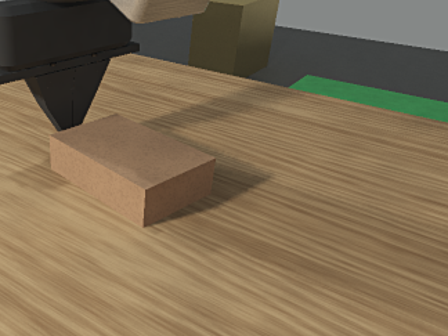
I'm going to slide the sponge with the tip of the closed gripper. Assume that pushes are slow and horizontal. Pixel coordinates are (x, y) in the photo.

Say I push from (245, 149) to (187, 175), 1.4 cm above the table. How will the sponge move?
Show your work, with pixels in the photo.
In the photo, it goes mostly left.
The center of mass is at (127, 163).
The push's line passes below the center of mass.
Pushing left, below the center of mass, turns it clockwise.
Answer: It slides, and turns clockwise by about 20° (seen from above).
